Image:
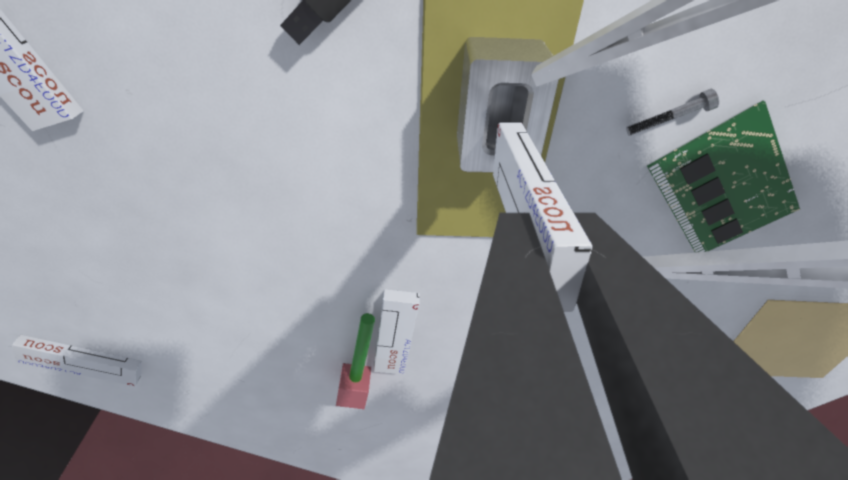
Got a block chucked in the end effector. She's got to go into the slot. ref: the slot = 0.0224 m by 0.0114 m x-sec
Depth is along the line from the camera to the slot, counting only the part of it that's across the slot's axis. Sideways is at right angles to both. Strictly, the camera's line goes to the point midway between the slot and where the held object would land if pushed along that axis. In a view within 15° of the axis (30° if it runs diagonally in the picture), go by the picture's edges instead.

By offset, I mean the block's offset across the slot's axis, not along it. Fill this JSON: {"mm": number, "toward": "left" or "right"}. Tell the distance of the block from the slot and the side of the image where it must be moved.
{"mm": 2.6, "toward": "right"}
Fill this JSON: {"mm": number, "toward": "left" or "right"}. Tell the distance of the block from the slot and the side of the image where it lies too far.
{"mm": 2.6, "toward": "left"}
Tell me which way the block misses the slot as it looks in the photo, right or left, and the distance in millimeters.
Left, 2.6 millimeters
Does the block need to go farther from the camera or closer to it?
Closer to the camera, by 7.3 mm.
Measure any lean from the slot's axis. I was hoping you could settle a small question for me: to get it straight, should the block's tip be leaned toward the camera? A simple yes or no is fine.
Yes
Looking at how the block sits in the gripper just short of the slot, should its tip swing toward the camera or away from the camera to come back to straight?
Its tip should swing 3° toward the camera.
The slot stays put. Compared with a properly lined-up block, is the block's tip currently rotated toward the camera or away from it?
The tip is rotated 3° away from the camera.
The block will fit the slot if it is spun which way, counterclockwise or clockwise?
clockwise
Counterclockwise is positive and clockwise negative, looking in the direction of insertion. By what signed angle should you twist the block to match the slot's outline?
-2°
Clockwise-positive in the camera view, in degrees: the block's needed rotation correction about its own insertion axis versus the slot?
2°
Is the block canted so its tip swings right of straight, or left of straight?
Left
